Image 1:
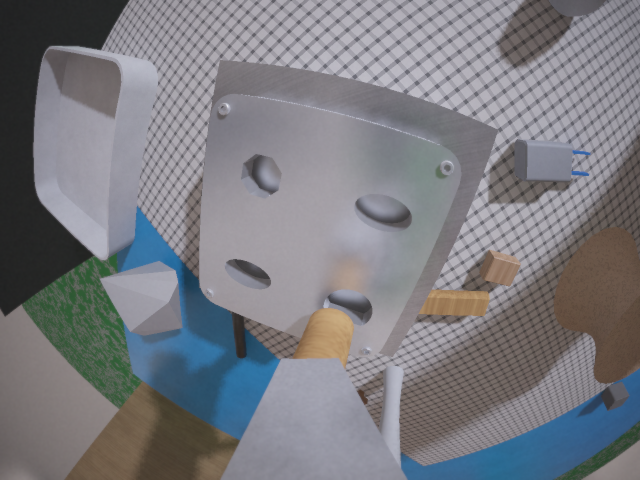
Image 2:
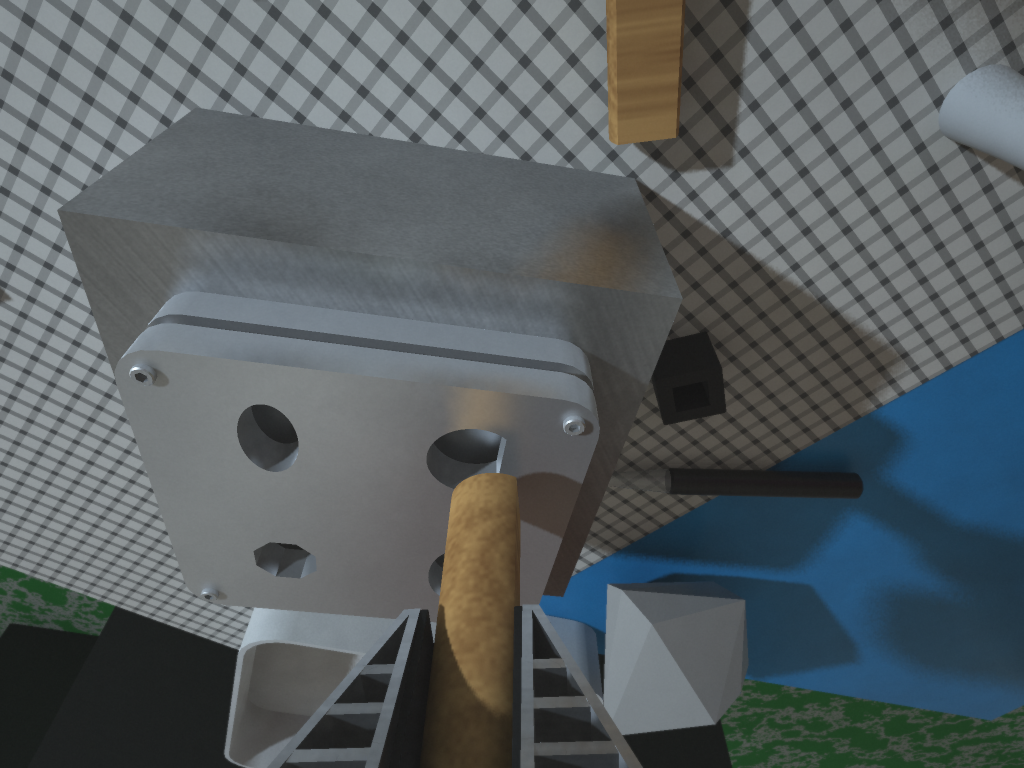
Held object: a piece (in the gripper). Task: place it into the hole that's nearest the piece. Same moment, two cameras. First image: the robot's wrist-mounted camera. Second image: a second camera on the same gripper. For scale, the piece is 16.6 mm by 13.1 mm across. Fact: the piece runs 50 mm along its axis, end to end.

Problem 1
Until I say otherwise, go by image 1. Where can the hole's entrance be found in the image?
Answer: (347, 309)
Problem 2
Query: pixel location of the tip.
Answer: (331, 326)
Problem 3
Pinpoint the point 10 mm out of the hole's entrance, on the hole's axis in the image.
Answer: (343, 327)
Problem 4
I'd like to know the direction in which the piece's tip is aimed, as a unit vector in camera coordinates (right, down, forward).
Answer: [0.23, -0.38, 0.89]
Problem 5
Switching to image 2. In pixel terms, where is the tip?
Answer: (494, 501)
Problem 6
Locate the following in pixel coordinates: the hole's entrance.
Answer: (472, 462)
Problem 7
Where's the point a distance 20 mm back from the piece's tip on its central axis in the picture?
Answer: (489, 595)
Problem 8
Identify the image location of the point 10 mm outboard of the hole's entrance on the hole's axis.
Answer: (470, 502)
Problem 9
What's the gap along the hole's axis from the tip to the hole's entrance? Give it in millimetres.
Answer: 6.0 mm
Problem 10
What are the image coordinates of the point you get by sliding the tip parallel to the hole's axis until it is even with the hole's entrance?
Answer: (494, 477)
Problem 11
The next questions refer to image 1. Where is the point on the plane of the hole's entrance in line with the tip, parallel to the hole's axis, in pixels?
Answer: (334, 316)
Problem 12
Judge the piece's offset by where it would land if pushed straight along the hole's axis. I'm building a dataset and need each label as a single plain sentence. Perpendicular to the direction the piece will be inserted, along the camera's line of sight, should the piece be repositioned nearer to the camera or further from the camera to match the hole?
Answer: It should be repositioned nearer to the camera.
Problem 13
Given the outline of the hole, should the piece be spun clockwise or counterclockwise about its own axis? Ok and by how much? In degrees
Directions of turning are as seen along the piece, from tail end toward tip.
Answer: 13° clockwise
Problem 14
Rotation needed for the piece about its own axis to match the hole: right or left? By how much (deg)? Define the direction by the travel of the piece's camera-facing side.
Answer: 13° right
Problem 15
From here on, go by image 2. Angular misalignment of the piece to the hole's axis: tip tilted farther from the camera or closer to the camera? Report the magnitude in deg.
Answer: 0°
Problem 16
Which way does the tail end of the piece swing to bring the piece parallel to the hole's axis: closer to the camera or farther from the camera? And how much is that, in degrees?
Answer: 0°
